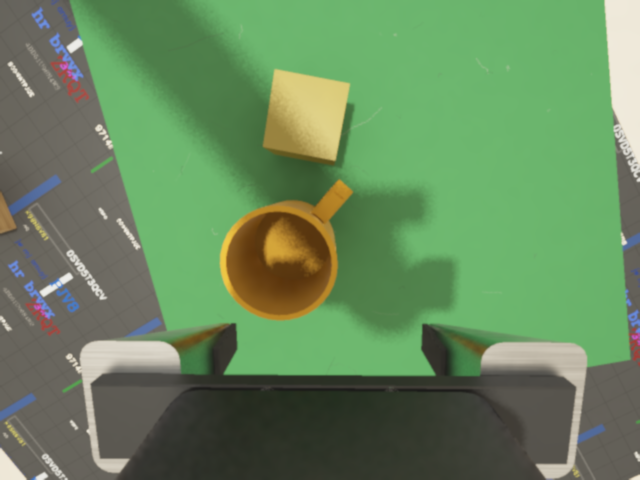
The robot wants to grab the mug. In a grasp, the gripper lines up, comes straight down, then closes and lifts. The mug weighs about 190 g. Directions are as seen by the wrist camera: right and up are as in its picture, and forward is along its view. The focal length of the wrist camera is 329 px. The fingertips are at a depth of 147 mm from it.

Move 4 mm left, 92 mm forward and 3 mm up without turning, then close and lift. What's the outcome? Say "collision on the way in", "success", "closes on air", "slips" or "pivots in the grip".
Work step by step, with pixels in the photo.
Open fingertips: (263, 294) and (376, 294)
Their height above the table: 54 mm
Way in: a finger hits the mug at (253, 313).
Answer: collision on the way in
